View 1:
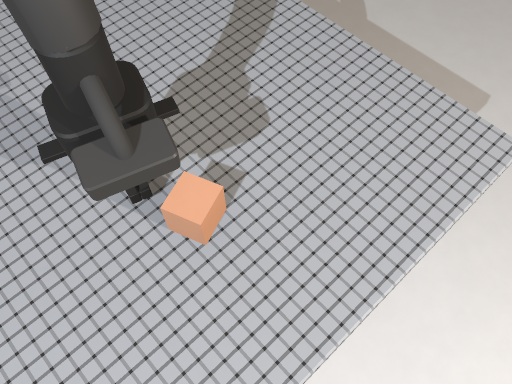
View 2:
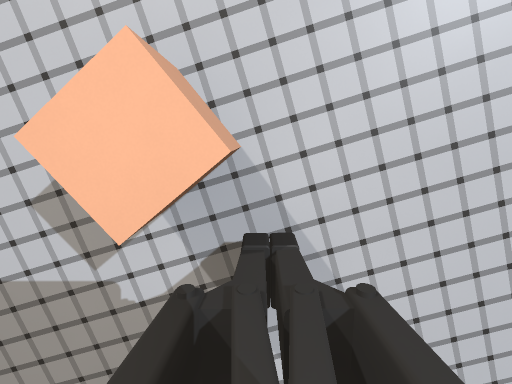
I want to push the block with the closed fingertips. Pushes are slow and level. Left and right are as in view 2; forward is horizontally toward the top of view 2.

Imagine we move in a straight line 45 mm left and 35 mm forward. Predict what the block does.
It slides, and turns clockwise by about 40° (seen from above).
